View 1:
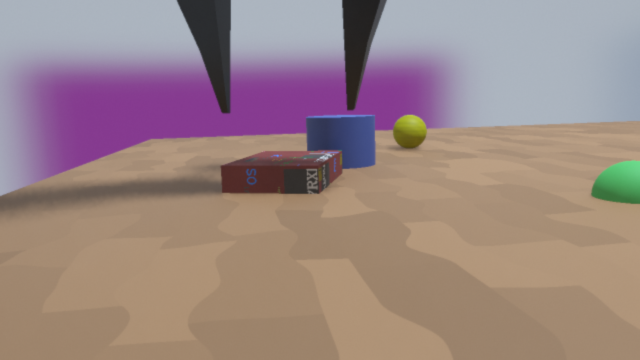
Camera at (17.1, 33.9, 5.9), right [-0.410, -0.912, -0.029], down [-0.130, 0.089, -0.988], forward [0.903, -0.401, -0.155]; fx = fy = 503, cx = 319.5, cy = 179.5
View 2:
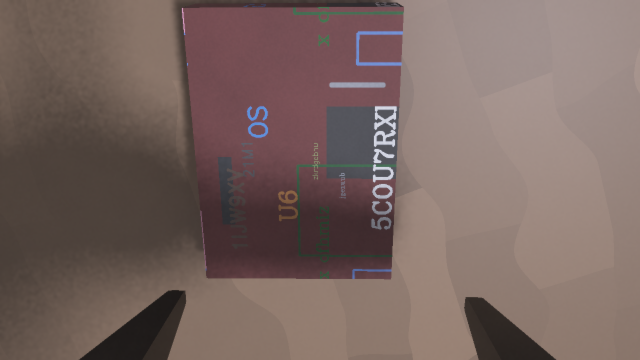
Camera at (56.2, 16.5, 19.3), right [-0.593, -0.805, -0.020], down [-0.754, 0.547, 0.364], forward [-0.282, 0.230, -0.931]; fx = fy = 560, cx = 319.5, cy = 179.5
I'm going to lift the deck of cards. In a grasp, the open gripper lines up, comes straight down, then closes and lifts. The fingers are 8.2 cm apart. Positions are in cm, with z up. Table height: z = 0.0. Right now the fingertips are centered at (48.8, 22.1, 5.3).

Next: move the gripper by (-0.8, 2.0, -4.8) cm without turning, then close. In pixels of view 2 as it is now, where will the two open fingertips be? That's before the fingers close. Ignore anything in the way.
(190, 266) and (402, 270)

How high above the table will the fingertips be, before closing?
0.5 cm

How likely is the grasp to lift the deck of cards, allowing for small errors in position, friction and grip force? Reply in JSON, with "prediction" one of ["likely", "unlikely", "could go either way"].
{"prediction": "unlikely"}

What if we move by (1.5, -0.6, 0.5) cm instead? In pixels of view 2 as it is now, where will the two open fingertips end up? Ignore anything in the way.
(164, 256) and (460, 263)

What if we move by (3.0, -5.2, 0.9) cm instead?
(256, 124) and (595, 131)
